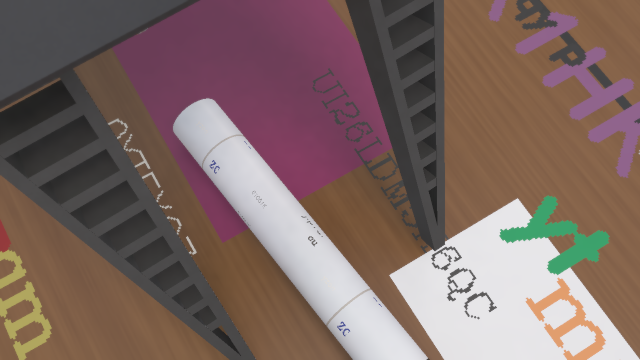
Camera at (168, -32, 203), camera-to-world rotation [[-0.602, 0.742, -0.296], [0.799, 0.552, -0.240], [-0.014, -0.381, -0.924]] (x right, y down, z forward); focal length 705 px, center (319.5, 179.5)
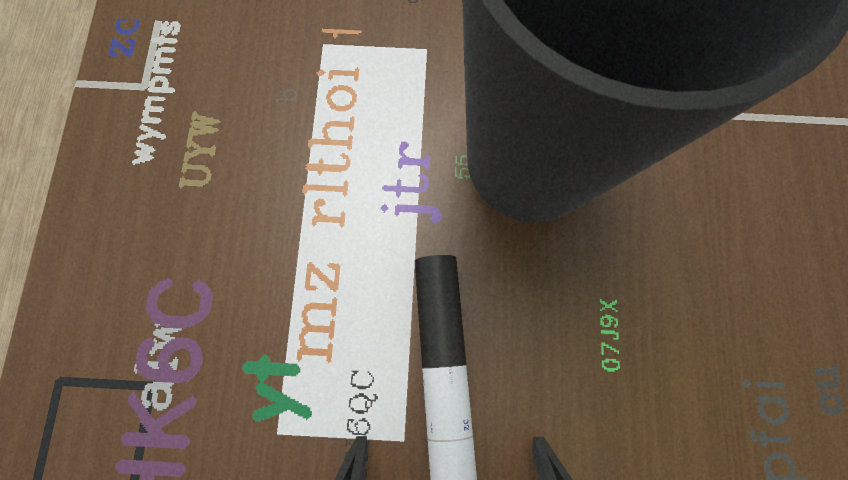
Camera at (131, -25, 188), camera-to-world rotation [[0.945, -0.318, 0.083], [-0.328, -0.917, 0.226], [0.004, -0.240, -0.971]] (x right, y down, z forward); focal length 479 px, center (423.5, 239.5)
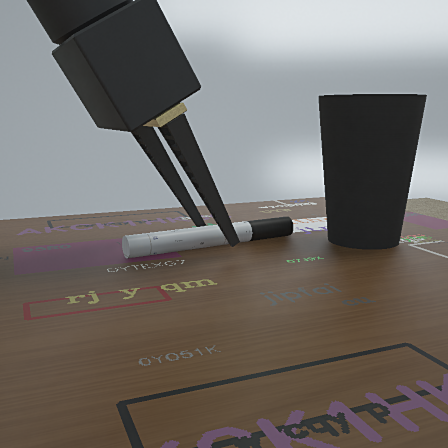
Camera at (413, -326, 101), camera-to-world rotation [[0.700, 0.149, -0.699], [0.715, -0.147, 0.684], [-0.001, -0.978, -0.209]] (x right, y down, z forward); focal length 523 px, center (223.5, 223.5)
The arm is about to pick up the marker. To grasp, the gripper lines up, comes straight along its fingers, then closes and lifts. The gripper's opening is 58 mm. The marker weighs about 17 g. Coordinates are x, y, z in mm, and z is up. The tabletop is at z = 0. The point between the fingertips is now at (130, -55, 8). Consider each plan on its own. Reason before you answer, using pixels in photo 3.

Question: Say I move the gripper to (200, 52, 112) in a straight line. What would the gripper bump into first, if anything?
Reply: Path of the gripper's tip: (217, 234) to (379, 96)
Height above the table: 8 mm to 112 mm
After 100 mm, a finger hits the cup at (342, 151).
Answer: The cup

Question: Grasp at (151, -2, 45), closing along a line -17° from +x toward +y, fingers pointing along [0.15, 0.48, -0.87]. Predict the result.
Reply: Open fingertips: (264, 179) and (304, 188)
Their height above the table: 45 mm
Way in: clear.
Between the pads: nothing. They close 54 mm to the side of it.
Answer: The fingers miss it, and close on air.

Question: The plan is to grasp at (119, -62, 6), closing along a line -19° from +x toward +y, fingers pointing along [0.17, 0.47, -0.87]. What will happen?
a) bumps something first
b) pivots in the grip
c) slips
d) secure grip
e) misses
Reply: Open fingertips: (188, 228) and (217, 244)
Their height above the table: 6 mm
Way in: clear.
The fingers overlap it by 13 mm from their tips.
Width at the pads: 15 mm
Once gripped, the pads press on it head-on.
Weight: about 17 g
Center of mass: (213, 235)
The pads can hold that.
Answer: d

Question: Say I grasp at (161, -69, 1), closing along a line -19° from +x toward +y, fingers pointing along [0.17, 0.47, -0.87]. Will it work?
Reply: Open fingertips: (217, 246) and (253, 266)
Their height above the table: 1 mm
Way in: a finger hits the marker at (200, 227).
Answer: No

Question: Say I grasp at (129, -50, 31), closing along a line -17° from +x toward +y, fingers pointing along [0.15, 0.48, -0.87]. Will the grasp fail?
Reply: Open fingertips: (205, 199) and (239, 211)
Their height above the table: 31 mm
Way in: clear.
Between the pads: nothing. They close 15 mm short of it.
Answer: Yes
